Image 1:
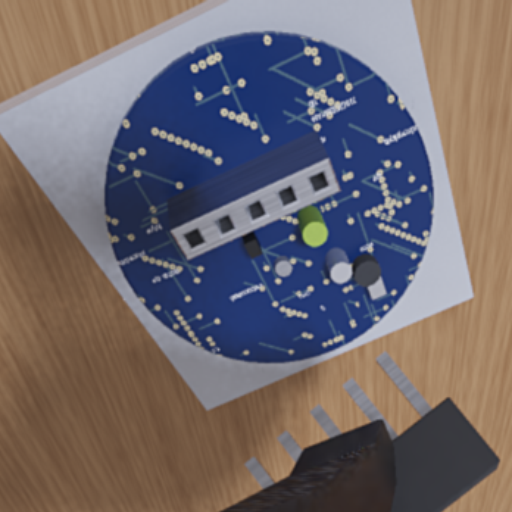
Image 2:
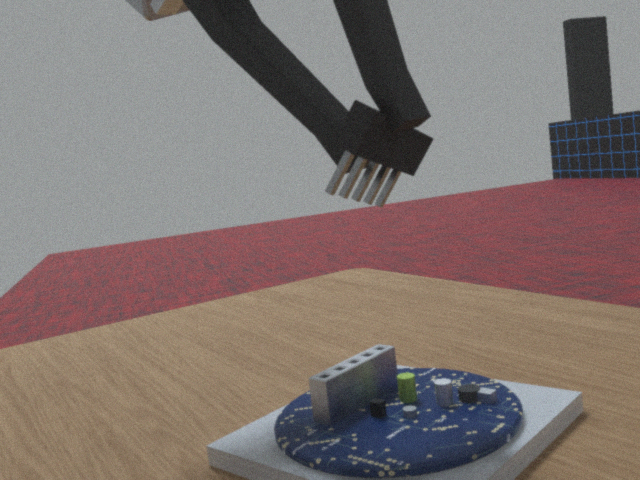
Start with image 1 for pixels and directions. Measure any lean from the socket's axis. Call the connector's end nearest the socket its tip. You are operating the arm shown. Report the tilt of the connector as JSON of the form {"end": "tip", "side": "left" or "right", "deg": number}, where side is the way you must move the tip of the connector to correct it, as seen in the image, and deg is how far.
{"end": "tip", "side": "right", "deg": 22}
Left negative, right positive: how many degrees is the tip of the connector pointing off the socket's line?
-22°
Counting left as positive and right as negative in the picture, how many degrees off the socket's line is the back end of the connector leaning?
-22°
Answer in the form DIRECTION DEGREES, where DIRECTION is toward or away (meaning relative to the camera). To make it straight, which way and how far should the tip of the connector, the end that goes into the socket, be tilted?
away 28
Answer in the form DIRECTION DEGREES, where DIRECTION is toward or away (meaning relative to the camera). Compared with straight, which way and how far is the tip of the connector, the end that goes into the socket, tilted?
toward 28
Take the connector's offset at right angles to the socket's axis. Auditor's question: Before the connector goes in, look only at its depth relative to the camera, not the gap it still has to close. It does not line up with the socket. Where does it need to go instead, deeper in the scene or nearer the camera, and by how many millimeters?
Nearer the camera, 10 mm
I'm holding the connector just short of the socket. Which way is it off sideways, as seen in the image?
Right.
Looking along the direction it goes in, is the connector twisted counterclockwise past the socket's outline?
Yes.
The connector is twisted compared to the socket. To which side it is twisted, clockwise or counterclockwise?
Counterclockwise
